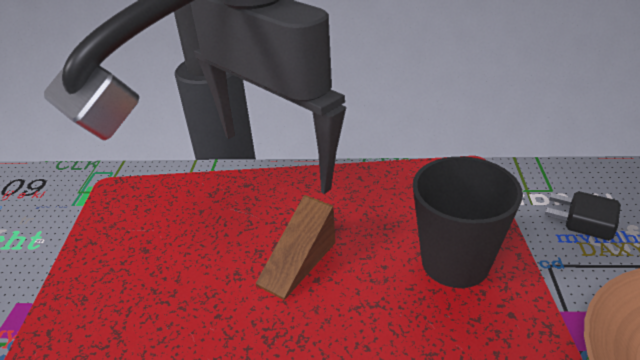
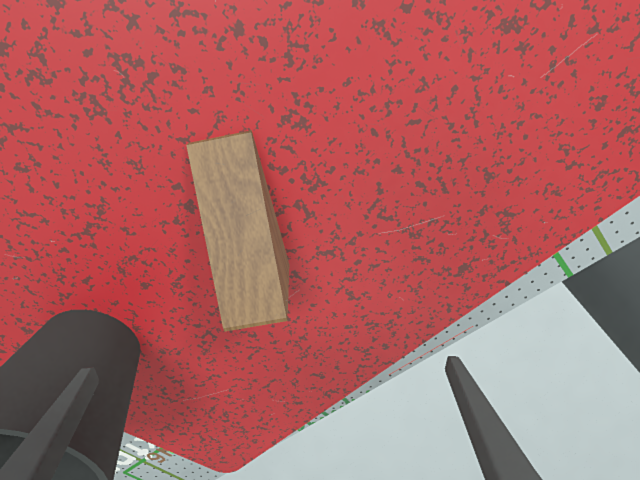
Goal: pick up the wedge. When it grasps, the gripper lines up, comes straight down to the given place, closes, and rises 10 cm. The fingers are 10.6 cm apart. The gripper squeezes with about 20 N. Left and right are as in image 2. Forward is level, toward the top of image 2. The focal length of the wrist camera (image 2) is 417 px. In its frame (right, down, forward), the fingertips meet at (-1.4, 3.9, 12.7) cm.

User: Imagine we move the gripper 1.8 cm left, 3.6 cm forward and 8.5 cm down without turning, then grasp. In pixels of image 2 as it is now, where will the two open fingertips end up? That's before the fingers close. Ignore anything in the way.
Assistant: (110, 157) and (359, 154)

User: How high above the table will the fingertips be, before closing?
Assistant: 0.9 cm

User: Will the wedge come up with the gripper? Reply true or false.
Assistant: false
